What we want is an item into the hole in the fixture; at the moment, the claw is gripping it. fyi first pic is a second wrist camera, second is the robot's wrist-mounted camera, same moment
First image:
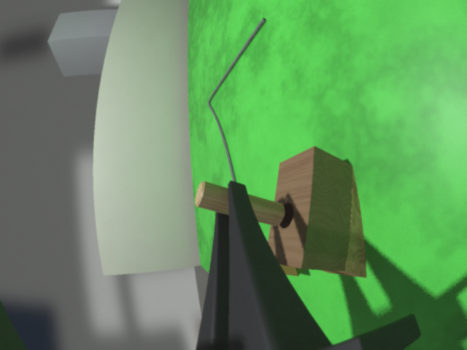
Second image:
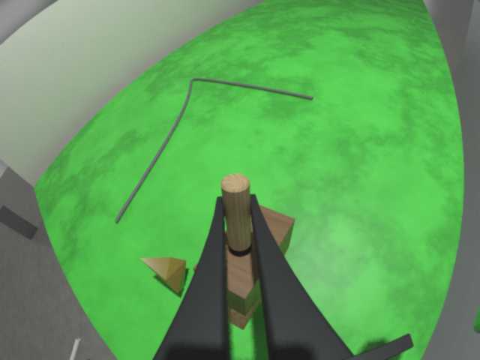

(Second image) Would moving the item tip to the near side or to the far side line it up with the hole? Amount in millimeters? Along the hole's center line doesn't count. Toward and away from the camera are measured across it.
Far side, 1 mm
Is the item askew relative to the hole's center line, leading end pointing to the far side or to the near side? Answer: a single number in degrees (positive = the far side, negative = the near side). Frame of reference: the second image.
-0.3
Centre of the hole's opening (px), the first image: (285, 215)
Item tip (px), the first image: (279, 214)
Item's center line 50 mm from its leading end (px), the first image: (200, 193)
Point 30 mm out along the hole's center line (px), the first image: (242, 204)
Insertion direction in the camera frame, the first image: [0.91, 0.29, 0.31]
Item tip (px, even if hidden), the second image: (239, 242)
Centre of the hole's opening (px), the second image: (240, 246)
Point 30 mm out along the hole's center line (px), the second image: (238, 215)
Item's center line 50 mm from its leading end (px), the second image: (235, 182)
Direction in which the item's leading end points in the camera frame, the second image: [0.04, 0.78, 0.62]
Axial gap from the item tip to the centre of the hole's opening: 5 mm
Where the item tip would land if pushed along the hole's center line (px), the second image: (240, 246)
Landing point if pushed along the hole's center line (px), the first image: (285, 216)
